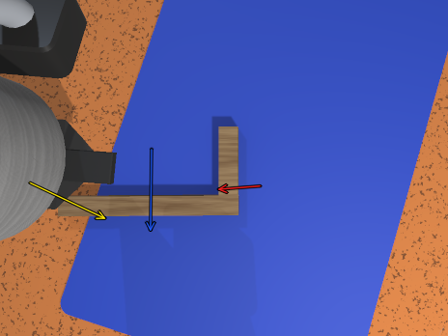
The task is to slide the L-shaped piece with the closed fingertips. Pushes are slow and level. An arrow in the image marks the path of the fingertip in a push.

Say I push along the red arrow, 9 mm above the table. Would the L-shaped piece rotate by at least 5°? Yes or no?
No
